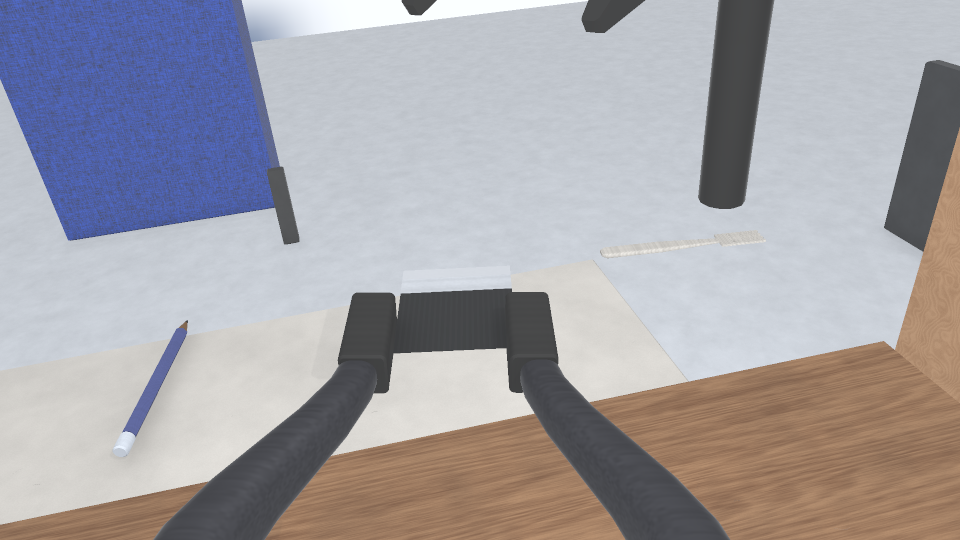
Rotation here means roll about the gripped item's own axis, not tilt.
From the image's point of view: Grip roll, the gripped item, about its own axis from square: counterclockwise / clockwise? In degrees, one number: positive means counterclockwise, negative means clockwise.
3.2

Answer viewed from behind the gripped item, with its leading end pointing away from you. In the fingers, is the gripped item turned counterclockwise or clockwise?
counterclockwise

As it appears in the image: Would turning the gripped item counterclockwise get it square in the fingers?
no
